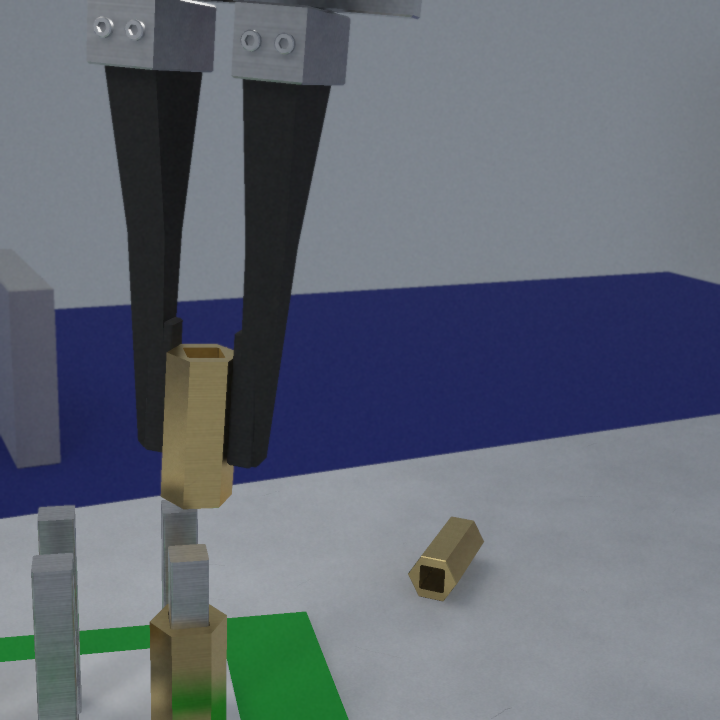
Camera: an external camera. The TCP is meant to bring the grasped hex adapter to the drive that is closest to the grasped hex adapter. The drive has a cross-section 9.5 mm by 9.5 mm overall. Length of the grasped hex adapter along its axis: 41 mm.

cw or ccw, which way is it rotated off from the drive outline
ccw
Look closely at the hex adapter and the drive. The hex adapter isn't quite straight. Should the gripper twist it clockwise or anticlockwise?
clockwise
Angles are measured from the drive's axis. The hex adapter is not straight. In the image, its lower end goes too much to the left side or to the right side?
left
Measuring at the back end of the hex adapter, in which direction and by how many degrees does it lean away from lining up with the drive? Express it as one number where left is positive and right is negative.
-3°
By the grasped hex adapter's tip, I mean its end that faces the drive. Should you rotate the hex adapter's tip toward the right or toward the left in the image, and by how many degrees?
Toward the right, 3°
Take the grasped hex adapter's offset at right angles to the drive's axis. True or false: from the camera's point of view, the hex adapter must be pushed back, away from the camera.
True
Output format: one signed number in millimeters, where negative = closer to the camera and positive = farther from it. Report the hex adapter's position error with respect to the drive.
-3.4
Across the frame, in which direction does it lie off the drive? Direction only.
right
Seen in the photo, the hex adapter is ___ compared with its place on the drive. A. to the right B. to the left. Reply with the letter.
A
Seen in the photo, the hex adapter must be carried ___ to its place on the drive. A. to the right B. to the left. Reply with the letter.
B
